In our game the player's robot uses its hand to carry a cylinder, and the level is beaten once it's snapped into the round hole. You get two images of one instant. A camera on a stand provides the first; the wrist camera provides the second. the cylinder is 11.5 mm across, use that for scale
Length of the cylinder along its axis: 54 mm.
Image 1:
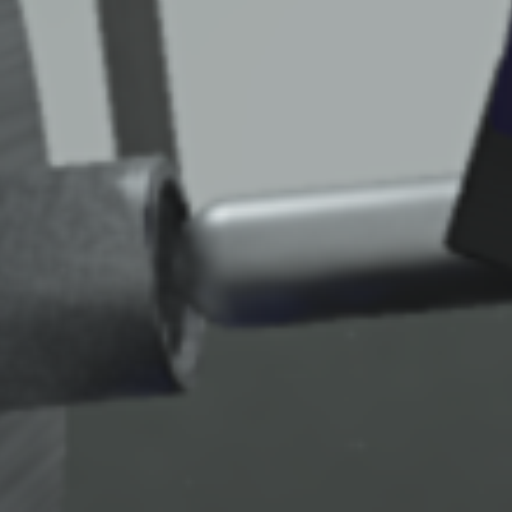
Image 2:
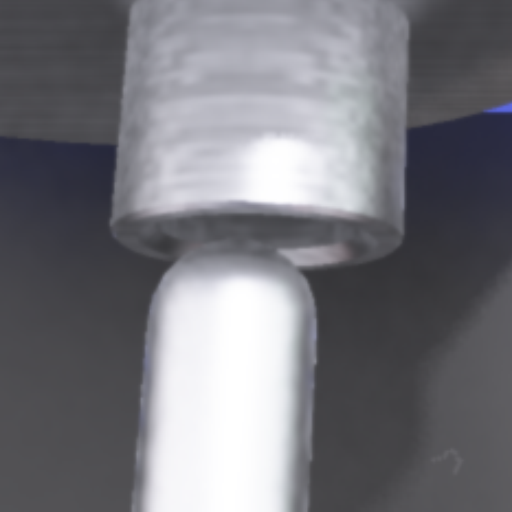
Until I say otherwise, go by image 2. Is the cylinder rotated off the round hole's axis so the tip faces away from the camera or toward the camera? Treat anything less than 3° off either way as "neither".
neither
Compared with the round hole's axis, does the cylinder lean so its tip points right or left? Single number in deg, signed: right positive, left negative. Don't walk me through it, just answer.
0.1
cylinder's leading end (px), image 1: (175, 269)
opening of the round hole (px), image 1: (178, 274)
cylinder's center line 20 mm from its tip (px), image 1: (413, 245)
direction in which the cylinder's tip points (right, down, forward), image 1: [-0.99, 0.10, 0.03]
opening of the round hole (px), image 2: (257, 241)
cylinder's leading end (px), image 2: (237, 241)
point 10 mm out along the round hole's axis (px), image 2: (249, 387)
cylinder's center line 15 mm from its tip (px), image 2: (223, 464)
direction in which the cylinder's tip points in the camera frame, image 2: [0.00, -0.92, 0.39]
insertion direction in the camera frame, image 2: [0.00, -0.92, 0.39]
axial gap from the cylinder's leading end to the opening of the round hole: 0.2 mm
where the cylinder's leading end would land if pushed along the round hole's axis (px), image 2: (238, 239)
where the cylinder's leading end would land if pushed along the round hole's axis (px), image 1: (174, 269)
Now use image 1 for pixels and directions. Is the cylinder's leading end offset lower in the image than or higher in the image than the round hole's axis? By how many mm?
higher, 0.4 mm
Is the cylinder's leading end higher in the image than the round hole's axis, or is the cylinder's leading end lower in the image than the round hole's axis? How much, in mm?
higher, 0.4 mm
